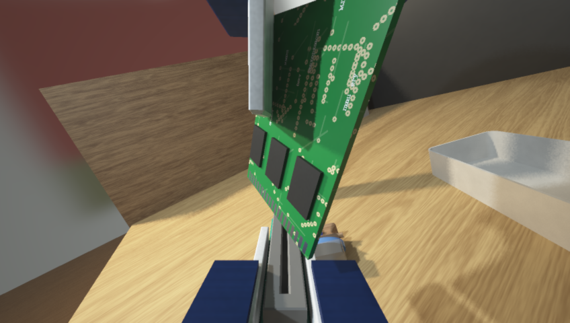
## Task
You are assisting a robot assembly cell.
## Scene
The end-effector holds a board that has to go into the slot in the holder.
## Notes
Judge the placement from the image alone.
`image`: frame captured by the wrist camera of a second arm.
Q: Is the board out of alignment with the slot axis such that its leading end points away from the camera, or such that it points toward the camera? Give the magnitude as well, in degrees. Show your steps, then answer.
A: If it were straight, the board would be seen about 62° from end-on
It's seen about 53° from end-on
Its rear end leans 62 - 53 = 9° toward the camera, so its leading end points away from the camera
Final answer: 9 deg away
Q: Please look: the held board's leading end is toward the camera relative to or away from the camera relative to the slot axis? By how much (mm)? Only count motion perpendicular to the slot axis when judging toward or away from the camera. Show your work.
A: Leading end at (271, 207), slot at (284, 239)
Gap along the axis ≈ 15.5 mm
Pushed straight in, it lands at (272, 247)
Its miss has a component of 7.3 px toward the camera
Scale that way ≈ 1.83 px/mm
Offset = 7.3 / 1.83 = 4.0 mm
Final answer: 4.0 mm toward
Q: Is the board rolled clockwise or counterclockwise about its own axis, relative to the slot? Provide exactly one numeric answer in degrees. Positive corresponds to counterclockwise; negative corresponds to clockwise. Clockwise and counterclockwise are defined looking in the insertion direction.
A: +32
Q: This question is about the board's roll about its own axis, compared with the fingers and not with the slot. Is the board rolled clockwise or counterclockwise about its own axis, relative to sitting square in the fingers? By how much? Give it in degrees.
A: 31 deg counterclockwise
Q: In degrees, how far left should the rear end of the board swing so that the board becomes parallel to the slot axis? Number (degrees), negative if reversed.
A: +11
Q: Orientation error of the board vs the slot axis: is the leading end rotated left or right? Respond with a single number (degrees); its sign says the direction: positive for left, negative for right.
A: +11
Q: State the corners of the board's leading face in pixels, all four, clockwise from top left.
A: (247, 177), (250, 177), (311, 257), (306, 259)
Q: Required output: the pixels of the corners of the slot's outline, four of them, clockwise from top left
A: (282, 211), (287, 211), (288, 292), (281, 292)
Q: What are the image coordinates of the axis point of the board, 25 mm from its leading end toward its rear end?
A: (286, 136)
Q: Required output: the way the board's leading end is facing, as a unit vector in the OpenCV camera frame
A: [-0.20, 0.90, 0.38]
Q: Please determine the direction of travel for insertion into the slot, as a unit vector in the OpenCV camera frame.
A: [0.00, 0.97, 0.25]
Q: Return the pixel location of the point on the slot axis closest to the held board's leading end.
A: (284, 202)
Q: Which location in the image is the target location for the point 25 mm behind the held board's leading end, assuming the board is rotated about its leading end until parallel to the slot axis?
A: (270, 132)
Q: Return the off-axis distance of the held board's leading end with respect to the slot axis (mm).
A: 6.1
